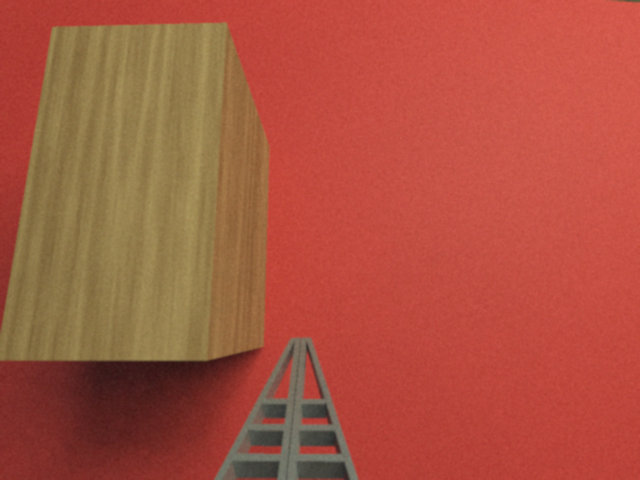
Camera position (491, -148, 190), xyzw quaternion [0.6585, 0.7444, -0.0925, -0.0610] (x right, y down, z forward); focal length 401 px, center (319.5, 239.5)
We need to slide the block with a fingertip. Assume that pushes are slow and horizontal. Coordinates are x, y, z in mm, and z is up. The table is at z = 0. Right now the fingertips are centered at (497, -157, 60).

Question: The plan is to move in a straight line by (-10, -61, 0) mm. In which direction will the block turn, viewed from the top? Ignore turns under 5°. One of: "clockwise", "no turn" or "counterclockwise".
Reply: clockwise
